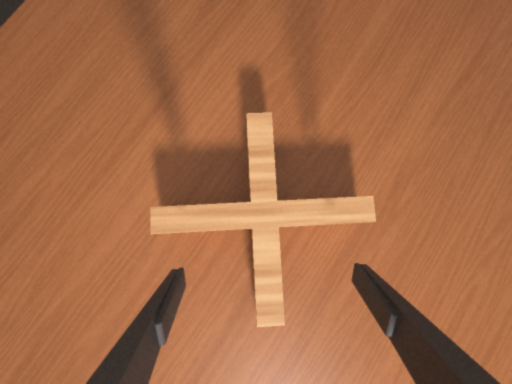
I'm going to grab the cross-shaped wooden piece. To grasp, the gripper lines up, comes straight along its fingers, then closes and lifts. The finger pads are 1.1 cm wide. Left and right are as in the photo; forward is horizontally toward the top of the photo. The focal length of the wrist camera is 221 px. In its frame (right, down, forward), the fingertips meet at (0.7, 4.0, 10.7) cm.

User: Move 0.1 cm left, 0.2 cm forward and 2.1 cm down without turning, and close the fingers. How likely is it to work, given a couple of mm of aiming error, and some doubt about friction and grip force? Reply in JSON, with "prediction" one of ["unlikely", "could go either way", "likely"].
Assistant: {"prediction": "could go either way"}

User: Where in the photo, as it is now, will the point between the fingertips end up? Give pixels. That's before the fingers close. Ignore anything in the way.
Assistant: (264, 261)

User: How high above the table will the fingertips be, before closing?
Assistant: 2.3 cm
